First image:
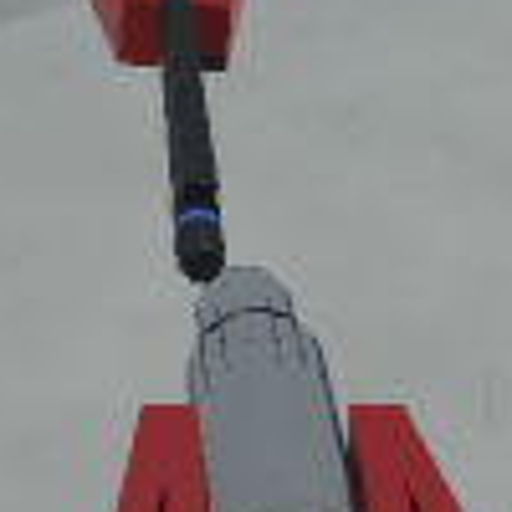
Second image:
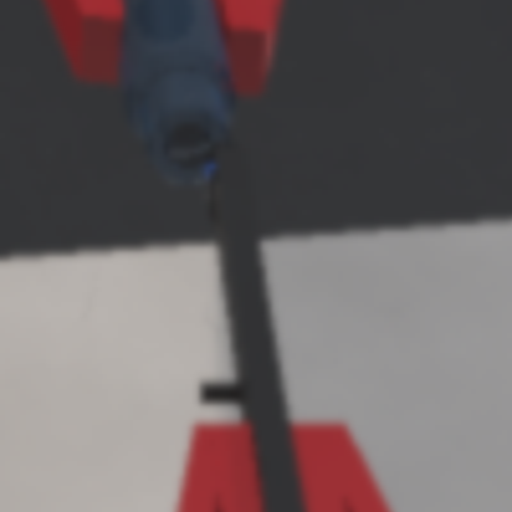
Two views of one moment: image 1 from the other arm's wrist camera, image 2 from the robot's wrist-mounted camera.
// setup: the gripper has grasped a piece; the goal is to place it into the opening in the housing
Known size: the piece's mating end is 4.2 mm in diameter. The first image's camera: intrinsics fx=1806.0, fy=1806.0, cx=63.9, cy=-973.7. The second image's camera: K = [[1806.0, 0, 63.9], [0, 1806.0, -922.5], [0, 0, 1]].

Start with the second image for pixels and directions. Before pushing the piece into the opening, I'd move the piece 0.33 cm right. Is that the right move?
Not yet. That move goes the wrong way. Shift the piece 0.33 cm left. Then guide it straight in.
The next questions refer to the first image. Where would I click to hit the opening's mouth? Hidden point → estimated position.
(243, 311)
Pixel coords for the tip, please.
(202, 267)
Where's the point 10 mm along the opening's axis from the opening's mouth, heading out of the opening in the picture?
(228, 230)
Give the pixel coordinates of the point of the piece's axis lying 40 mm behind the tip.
(173, 7)
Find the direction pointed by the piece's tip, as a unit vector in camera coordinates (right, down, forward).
[0.00, 0.00, -1.00]
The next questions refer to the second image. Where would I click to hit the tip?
(225, 155)
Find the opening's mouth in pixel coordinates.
(188, 146)
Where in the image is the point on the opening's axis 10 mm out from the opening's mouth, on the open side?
(199, 212)
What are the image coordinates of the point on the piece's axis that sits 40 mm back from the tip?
(275, 493)
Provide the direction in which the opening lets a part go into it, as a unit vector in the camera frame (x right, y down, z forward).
[-0.04, -0.01, 1.00]
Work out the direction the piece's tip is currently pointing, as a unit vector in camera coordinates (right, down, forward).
[0.00, -0.01, 1.00]
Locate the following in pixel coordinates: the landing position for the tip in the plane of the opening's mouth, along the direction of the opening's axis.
(220, 134)
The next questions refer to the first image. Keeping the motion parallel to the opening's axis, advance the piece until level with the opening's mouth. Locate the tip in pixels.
(206, 295)
